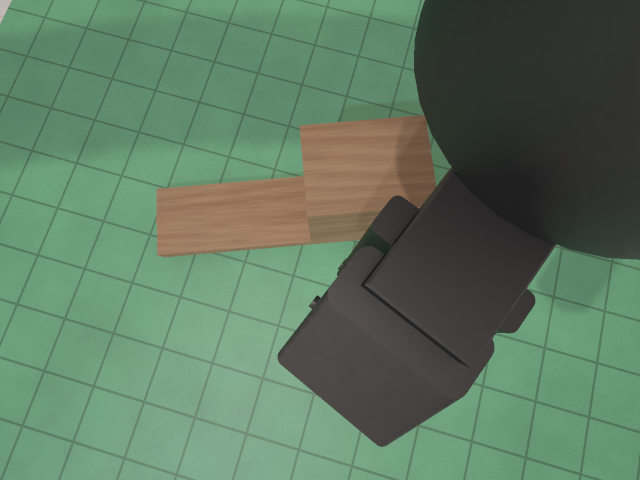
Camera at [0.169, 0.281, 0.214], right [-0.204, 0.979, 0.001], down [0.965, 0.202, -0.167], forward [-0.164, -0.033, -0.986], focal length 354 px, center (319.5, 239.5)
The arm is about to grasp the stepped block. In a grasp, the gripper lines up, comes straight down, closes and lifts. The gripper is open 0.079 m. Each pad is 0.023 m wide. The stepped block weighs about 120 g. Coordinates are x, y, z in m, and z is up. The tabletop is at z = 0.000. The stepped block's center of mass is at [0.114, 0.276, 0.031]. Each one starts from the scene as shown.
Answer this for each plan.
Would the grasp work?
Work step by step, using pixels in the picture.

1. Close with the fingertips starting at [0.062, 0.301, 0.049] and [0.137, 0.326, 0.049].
Open fingertips: [401, 97] and [429, 251]
Their height above the table: 0.049 m
Way in: clear.
The fingers overlap it by 0.024 m from their tips.
Width at the pads: 0.039 m
Once gripped, the pads press on it head-on.
Weight: about 120 g
Center of mass: [332, 196], 0.038 m horizontally from the middle of where it's gripped
The pads can hold that.
Answer: Yes

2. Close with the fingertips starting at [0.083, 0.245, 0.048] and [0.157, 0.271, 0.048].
Open fingertips: [286, 115] and [305, 271]
Their height above the table: 0.048 m
Way in: clear.
The fingers overlap it by 0.025 m from their tips.
Width at the pads: 0.039 m
Once gripped, the pads press on it head-on.
Weight: about 120 g
Center of mass: [332, 196], 0.012 m horizontally from the middle of where it's gripped
The pads can hold that.
Answer: Yes

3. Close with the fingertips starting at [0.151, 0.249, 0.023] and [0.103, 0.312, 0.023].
Open fingertips: [269, 255] and [398, 194]
Their height above the table: 0.023 m
Way in: a finger hits the stepped block at [424, 131].
Answer: No

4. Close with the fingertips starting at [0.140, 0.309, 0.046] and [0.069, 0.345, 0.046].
Open fingertips: [390, 252] and [483, 131]
Their height above the table: 0.046 m
Way in: clear.
The fingers overlap it by 0.027 m from their tips.
They meet a corner or a slope.
That's too steep for friction to hold.
Answer: No

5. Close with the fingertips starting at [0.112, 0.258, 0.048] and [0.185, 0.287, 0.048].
Open fingertips: [297, 174] and [325, 337]
Their height above the table: 0.048 m
Way in: a finger hits the stepped block at [320, 147].
Answer: No

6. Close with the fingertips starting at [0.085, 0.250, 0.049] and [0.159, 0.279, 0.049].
Open fingertips: [293, 121] and [320, 277]
Their height above the table: 0.049 m
Way in: clear.
The fingers overlap it by 0.024 m from their tips.
Width at the pads: 0.040 m
Once gripped, the pads press on it head-on.
Weight: about 120 g
Center of mass: [332, 196], 0.011 m horizontally from the middle of where it's gripped
The pads can hold that.
Answer: Yes

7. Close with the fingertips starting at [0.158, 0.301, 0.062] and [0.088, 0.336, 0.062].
Open fingertips: [371, 285] and [475, 148]
Their height above the table: 0.062 m
Way in: clear.
The fingers overlap it by 0.011 m from their tips.
They meet a corner or a slope.
That's too steep for friction to hold.
Answer: No

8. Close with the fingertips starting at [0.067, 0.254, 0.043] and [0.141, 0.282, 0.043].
Open fingertips: [309, 95] and [334, 242]
Their height above the table: 0.043 m
Way in: clear.
The fingers overlap it by 0.030 m from their tips.
Width at the pads: 0.039 m
Once gripped, the pads press on it head-on.
Weight: about 120 g
Center of mass: [332, 196], 0.007 m horizontally from the middle of where it's gripped
The pads can hold that.
Answer: Yes
